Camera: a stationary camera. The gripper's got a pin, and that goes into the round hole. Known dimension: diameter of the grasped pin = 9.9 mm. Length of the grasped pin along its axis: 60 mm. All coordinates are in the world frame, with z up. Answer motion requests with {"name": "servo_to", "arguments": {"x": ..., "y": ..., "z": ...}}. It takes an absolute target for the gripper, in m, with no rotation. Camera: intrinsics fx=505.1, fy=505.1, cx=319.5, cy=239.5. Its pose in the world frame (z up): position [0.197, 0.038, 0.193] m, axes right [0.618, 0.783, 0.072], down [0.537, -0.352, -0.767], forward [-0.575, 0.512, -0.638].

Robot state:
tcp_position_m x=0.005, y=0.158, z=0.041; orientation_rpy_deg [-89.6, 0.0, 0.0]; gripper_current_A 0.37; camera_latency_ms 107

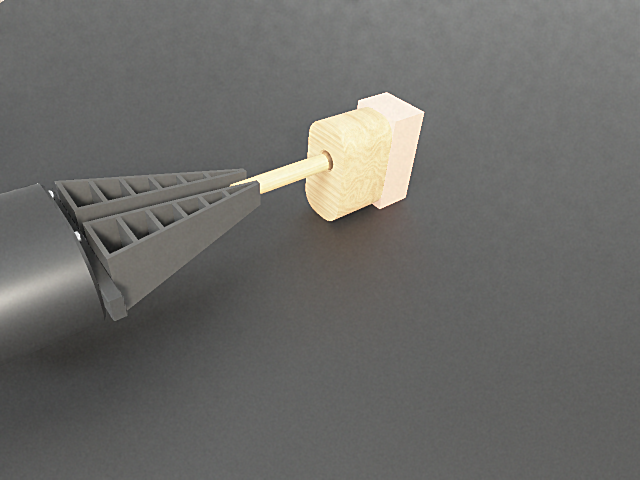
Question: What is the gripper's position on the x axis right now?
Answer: 0.005
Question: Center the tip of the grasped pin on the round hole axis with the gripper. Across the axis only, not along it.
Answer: {"name": "servo_to", "arguments": {"x": 0.005, "y": 0.158, "z": 0.041}}
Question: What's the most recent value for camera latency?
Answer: 107 ms
